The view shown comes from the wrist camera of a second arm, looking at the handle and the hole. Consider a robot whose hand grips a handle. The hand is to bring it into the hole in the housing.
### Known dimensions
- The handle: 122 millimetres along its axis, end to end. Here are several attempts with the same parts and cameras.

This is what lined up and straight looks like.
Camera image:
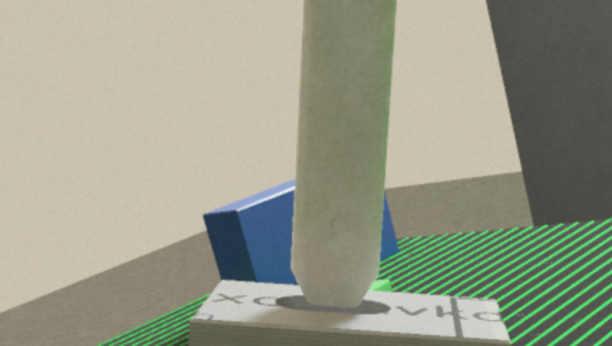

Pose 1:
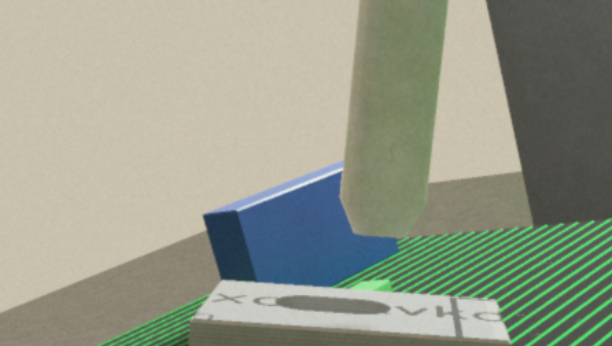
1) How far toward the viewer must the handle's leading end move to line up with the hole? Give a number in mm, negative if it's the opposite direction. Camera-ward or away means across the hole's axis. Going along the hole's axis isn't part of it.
-1.7

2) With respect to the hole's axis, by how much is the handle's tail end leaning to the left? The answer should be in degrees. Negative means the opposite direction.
-2

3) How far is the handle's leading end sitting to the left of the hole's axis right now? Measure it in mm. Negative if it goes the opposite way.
-5.0

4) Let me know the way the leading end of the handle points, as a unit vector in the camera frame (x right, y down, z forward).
[-0.11, 0.98, 0.19]

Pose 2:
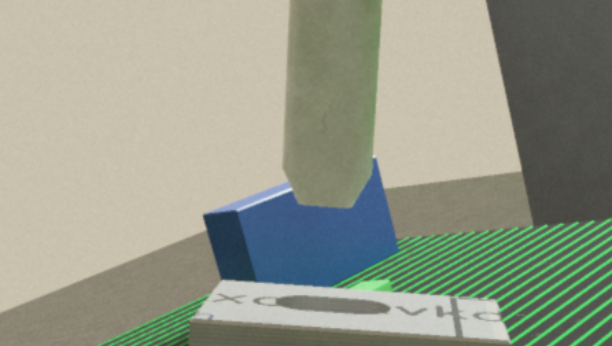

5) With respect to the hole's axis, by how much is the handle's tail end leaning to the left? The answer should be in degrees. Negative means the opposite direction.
0

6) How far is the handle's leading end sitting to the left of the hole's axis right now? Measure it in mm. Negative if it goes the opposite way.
1.6

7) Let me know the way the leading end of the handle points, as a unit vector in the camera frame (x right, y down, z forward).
[-0.07, 0.97, 0.24]
